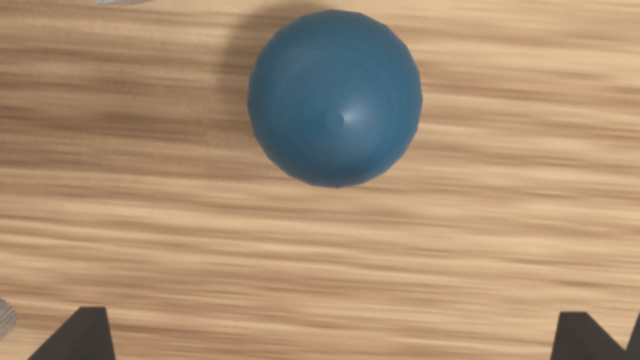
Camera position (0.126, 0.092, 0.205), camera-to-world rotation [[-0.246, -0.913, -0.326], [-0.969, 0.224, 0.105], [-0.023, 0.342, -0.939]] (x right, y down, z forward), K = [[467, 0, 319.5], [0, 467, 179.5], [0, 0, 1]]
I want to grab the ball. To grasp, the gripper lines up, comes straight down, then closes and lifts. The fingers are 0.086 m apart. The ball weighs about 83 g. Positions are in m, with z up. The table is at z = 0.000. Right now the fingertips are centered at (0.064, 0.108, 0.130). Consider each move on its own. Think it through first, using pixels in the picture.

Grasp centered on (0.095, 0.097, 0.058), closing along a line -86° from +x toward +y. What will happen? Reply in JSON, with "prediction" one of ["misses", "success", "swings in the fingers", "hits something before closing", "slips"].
Open fingertips: (216, 153) and (474, 70)
Their height above the table: 0.058 m
Way in: clear.
The fingers overlap it by 0.006 m from their tips.
They meet a corner or a slope.
That's too steep for friction to hold.
Answer: {"prediction": "slips"}

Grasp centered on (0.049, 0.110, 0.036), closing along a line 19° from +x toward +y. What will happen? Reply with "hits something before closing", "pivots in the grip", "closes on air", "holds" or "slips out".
Open fingertips: (271, 134) and (388, 300)
Their height above the table: 0.036 m
Way in: a finger hits the ball at (287, 134).
Answer: hits something before closing
